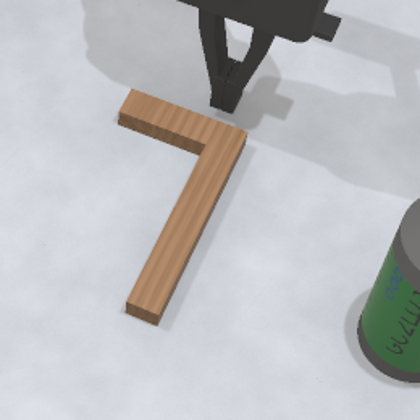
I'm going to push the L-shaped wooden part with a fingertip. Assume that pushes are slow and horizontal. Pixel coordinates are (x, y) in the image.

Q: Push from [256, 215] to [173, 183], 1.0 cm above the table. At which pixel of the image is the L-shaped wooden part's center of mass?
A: [182, 189]

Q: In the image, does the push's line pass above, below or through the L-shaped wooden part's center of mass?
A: Through it

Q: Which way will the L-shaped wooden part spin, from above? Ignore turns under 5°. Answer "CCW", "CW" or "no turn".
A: no turn
